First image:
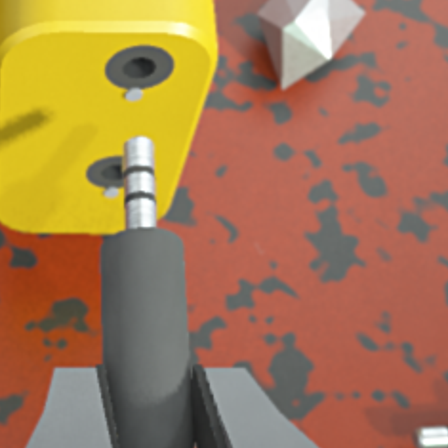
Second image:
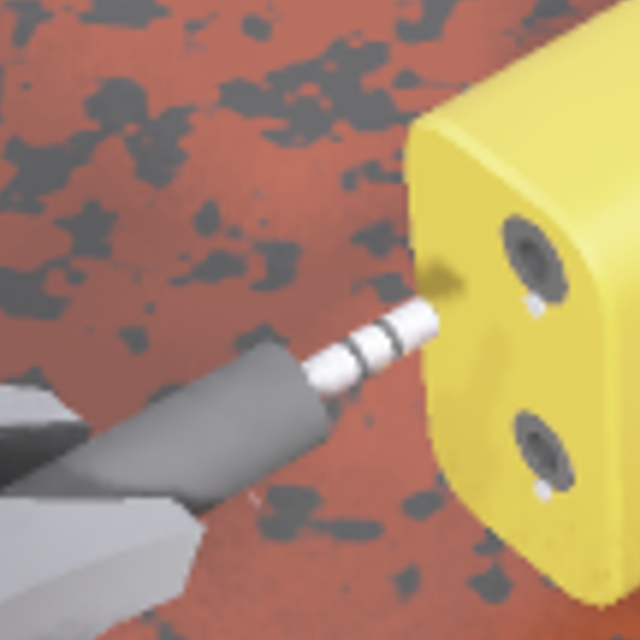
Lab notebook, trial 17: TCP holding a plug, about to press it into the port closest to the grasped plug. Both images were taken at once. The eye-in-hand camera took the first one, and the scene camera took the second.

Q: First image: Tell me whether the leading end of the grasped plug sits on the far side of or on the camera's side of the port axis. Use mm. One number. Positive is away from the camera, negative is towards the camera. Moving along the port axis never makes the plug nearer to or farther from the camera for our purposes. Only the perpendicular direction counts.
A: -0.2

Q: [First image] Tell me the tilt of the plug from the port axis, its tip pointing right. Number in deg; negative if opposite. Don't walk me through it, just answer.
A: 1

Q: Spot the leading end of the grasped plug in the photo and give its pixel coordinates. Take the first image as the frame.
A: [137, 142]

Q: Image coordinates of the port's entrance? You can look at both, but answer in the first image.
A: [139, 68]

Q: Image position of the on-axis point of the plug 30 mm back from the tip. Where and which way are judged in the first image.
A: [146, 381]

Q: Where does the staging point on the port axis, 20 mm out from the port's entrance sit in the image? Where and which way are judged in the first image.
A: [148, 212]

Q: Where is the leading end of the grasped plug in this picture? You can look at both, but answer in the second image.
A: [430, 315]

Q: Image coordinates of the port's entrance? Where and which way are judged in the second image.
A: [534, 260]

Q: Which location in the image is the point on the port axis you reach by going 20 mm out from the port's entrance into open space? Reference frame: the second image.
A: [347, 374]

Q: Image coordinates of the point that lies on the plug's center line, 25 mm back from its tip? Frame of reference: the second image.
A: [181, 457]

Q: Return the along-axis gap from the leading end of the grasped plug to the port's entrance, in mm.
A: 10.7 mm

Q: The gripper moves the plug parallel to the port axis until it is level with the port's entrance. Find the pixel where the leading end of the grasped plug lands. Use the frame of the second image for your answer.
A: [528, 255]

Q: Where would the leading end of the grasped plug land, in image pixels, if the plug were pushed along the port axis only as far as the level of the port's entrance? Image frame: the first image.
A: [133, 67]

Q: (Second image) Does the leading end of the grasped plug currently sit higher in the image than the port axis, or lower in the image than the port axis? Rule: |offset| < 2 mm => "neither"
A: neither

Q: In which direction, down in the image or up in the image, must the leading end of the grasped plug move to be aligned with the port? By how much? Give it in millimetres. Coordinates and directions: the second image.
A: Down, 0.6 mm
